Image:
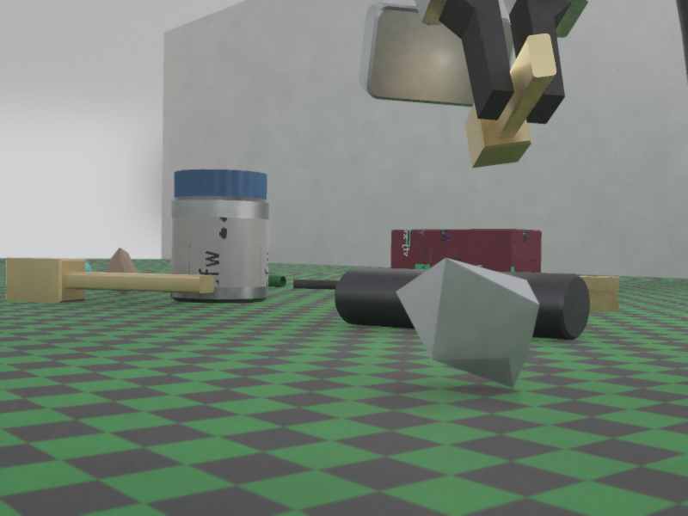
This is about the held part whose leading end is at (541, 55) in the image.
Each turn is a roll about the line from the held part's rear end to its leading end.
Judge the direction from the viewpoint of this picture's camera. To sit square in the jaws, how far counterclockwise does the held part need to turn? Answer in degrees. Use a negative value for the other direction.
-9
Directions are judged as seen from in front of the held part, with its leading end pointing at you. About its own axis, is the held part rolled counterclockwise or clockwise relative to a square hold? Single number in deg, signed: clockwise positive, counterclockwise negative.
-9
